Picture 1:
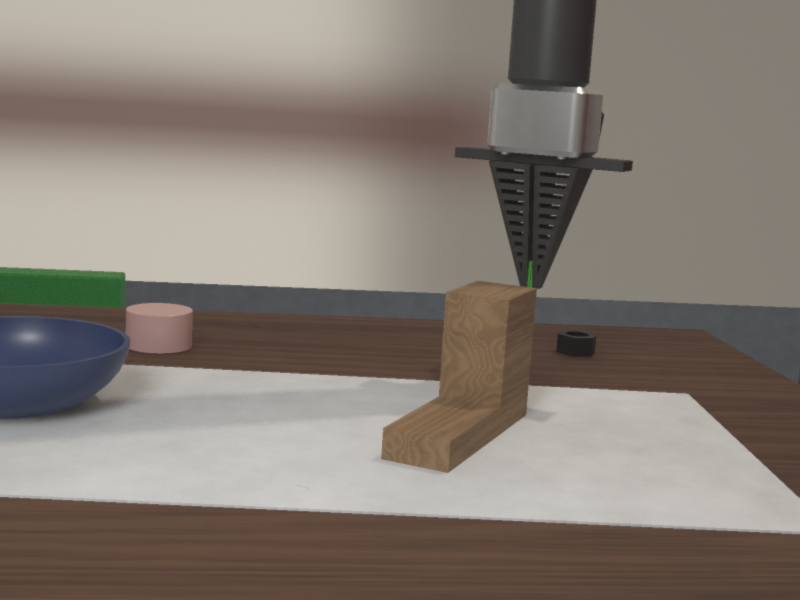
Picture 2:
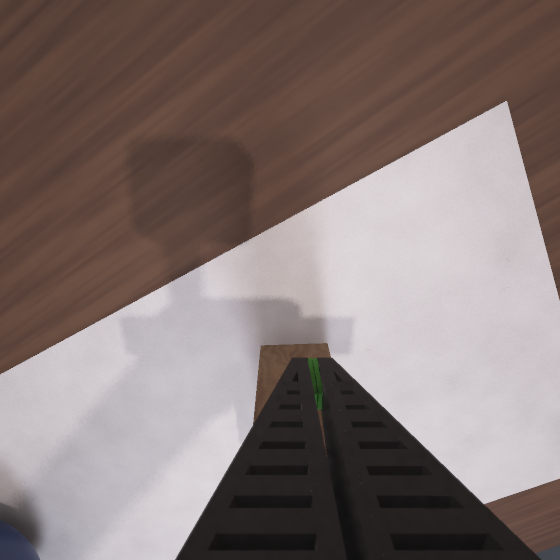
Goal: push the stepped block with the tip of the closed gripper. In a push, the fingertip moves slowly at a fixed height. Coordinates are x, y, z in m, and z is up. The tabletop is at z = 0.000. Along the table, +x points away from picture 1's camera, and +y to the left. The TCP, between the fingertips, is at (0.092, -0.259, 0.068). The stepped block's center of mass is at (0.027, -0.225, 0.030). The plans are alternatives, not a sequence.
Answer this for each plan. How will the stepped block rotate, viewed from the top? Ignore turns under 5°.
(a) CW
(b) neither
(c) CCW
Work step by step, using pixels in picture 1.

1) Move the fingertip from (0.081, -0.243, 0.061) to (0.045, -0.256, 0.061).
Center of mass: (477, 373)
Path: (505, 301) to (533, 314)
Looking along the push, its line passes 0.035 m left of the center of mass.
Pushing on the left turns it clockwise.
Answer: a

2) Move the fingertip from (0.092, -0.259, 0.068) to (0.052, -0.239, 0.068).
Center of mass: (477, 373)
Path: (531, 287) to (502, 297)
The line of the push goes through the center of mass.
That leaves almost no lever to turn it.
Answer: b

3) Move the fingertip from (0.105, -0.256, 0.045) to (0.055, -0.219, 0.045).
Center of mass: (477, 373)
Path: (520, 320) to (464, 334)
Looking along the push, its line passes 0.022 m right of the center of mass.
Pushing on the right turns it counterclockwise.
Answer: c
